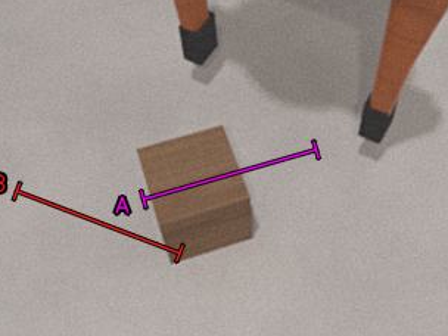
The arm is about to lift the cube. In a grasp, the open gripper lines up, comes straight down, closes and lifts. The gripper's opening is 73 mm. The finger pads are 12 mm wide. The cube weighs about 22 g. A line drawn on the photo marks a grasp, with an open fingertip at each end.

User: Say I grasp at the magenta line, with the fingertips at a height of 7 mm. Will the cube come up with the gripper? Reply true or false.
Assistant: true
